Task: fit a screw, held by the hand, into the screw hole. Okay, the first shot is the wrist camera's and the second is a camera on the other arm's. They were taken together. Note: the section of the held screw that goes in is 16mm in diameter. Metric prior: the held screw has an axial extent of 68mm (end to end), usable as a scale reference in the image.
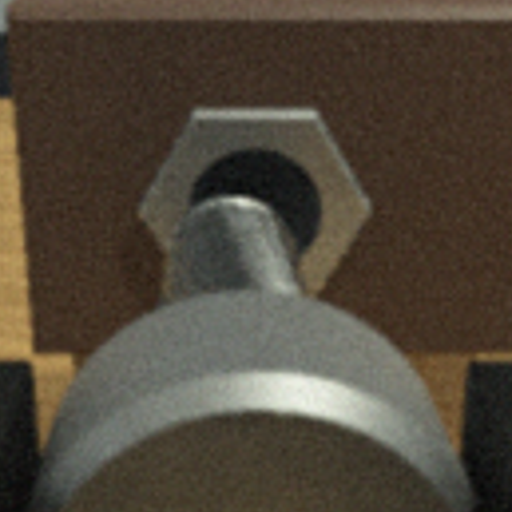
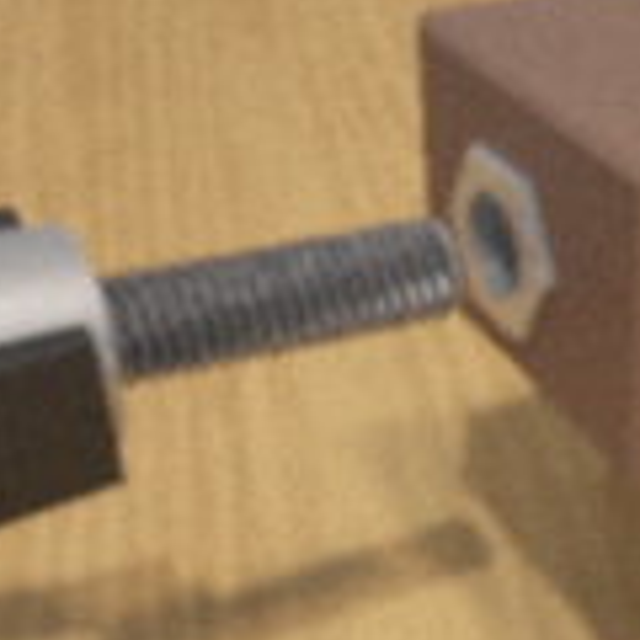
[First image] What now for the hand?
Tilt the screw's rear end 2.1 degrees left and 4.1 degrees to the far side, pivoting on its tip. Shift the screw 2.9 mm right and 2.9 mm to the near side. Then push it straight in.
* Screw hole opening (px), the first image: [254, 213]
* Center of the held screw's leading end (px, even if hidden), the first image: [231, 258]
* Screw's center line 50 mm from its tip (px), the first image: [245, 462]
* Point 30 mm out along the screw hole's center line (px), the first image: [256, 316]
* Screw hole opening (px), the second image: [493, 246]
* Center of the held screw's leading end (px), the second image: [438, 267]
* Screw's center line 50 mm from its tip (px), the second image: [104, 334]
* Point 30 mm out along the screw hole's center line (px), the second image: [303, 293]
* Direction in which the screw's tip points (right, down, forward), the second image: [0.83, -0.27, 0.49]
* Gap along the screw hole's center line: 7.8 mm
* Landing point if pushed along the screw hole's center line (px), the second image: [484, 255]
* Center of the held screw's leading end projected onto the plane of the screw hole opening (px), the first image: [231, 234]

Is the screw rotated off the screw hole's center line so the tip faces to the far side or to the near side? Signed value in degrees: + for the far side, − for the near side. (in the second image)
3.9

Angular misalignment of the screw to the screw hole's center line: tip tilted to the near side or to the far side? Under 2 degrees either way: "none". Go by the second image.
Far side

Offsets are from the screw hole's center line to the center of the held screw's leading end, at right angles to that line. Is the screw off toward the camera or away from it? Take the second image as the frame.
away

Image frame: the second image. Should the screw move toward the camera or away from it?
toward

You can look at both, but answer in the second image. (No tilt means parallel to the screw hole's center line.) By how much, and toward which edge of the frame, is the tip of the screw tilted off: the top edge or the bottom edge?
2.4° toward the bottom edge
